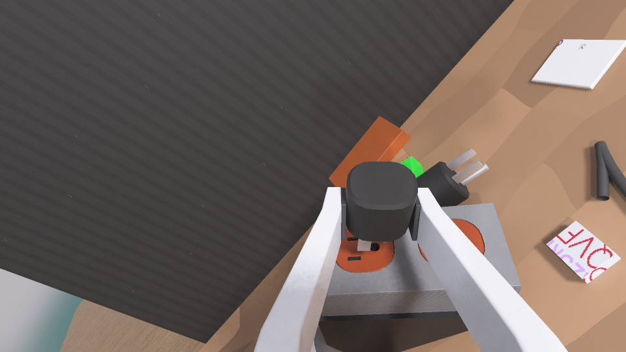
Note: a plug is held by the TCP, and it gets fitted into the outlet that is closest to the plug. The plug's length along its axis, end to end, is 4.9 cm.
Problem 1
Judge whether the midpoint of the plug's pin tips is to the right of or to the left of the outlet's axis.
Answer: right

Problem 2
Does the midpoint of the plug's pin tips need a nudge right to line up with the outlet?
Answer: no

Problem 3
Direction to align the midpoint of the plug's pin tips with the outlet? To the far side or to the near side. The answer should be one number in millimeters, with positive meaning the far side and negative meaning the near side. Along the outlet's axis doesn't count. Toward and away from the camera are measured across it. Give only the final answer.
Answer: 3

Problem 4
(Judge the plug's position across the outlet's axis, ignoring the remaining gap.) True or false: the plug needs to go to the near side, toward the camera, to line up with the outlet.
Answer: False

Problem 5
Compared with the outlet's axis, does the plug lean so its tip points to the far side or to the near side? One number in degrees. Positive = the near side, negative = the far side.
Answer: -8

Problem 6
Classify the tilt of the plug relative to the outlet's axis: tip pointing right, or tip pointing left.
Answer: left

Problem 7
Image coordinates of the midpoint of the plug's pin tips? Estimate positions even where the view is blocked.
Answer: [373, 238]

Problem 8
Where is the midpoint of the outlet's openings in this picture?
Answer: [363, 247]

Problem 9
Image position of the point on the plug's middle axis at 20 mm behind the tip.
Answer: [376, 218]

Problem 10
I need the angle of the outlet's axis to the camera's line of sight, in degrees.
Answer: 35

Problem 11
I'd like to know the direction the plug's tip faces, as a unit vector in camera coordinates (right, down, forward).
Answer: [0.04, 0.61, 0.79]

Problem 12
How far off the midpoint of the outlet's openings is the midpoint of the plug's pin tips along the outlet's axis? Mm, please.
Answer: 11 mm

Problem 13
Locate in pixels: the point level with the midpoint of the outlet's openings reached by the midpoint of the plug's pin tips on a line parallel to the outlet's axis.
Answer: [375, 251]

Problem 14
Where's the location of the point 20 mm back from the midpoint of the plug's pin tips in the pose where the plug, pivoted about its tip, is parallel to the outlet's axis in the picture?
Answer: [369, 214]
